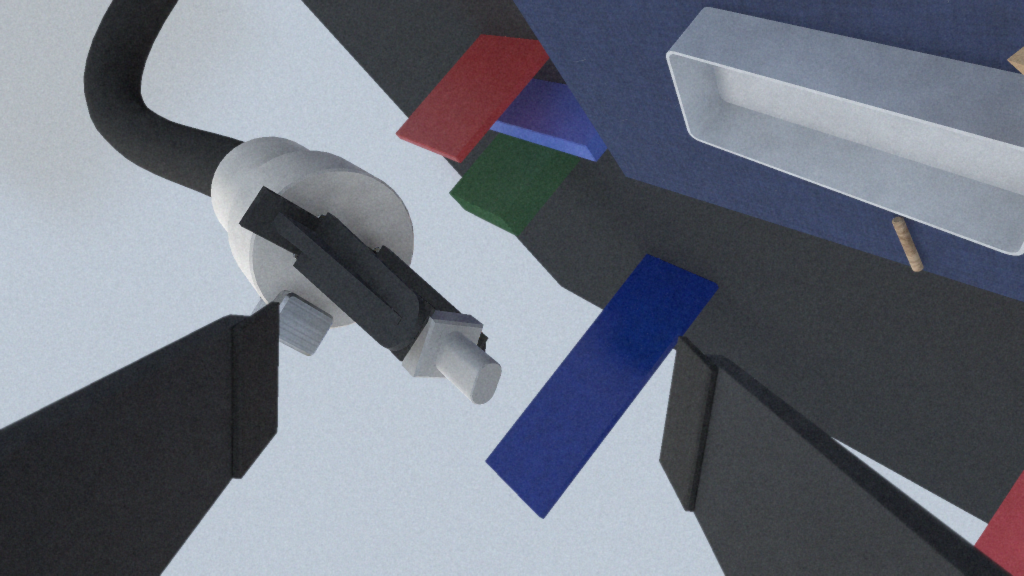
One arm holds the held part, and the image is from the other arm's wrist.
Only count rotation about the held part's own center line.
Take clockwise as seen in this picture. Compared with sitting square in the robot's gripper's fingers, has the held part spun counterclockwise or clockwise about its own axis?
counterclockwise
